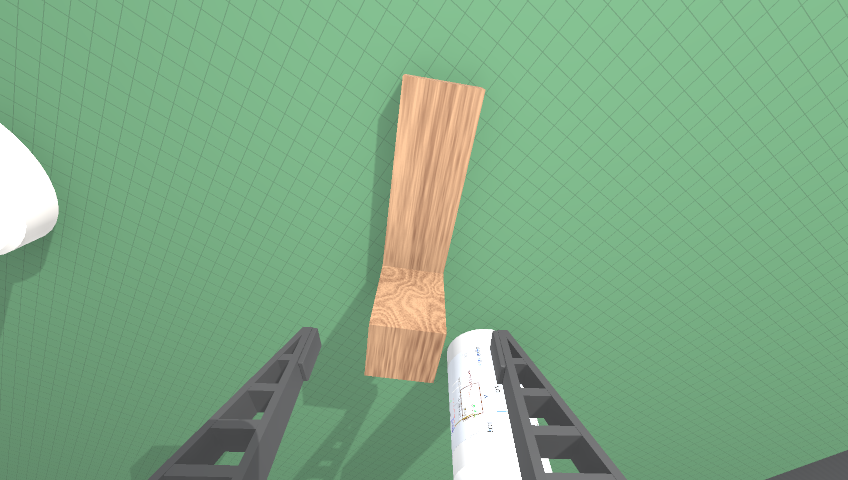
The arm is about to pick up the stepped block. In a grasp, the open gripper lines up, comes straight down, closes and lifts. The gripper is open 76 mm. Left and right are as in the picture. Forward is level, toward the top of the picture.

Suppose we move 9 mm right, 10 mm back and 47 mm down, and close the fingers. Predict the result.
It's held firmly, and lifts cleanly.
